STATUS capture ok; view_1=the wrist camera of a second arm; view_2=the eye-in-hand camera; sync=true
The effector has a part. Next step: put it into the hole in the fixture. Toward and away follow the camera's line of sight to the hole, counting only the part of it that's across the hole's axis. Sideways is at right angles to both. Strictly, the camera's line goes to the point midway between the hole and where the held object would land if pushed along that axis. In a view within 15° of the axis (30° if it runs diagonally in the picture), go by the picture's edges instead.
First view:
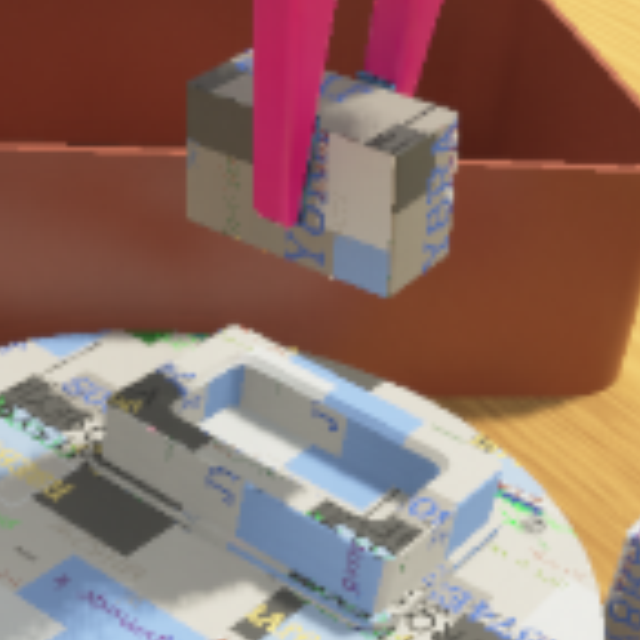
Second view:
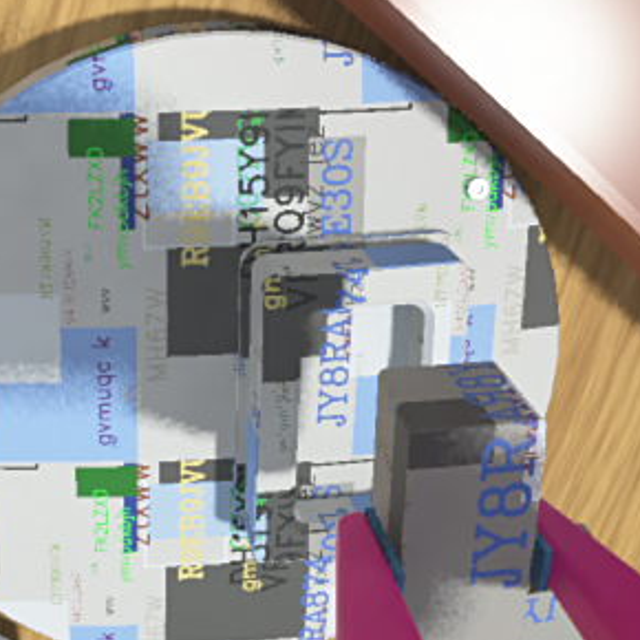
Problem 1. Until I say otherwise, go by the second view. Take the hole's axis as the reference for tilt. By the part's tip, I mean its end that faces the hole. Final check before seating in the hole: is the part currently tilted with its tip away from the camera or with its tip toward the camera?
It is tilted with its tip 6.4° away from the camera.
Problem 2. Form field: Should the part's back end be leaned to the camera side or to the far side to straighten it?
The back end should be leaned 6.4° to the far side.
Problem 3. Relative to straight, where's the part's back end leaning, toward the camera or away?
It's leaning toward the camera.
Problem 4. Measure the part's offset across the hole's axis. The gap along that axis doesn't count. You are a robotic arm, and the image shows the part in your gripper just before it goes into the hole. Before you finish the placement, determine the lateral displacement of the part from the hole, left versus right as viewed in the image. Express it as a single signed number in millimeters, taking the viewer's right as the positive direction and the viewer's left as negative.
+4.8 mm
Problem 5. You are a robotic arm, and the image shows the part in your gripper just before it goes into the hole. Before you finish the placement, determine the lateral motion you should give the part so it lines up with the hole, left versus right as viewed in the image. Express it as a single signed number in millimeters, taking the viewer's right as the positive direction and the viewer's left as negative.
-4.8 mm
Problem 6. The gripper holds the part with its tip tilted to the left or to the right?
The tip is tilted to the right.
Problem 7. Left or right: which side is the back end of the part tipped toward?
Left
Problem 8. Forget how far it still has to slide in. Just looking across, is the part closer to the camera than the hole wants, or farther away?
closer
